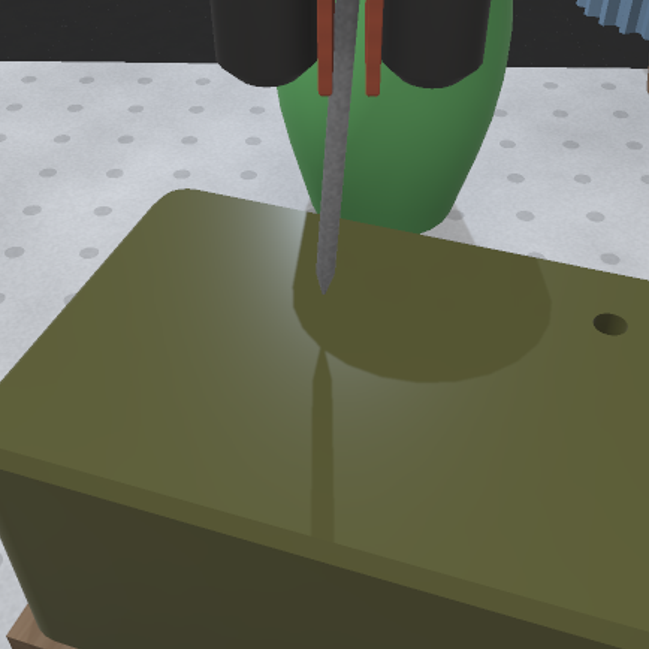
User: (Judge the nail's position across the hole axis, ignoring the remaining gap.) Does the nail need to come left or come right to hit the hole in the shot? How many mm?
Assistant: Right, 28.7 mm
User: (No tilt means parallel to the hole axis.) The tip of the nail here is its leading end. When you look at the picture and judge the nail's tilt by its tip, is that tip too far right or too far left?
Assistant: The tip is too far left.
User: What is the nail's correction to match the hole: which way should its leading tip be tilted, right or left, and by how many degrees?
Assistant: Right, 3.7 degrees
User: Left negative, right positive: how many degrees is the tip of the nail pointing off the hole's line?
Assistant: -3.7°
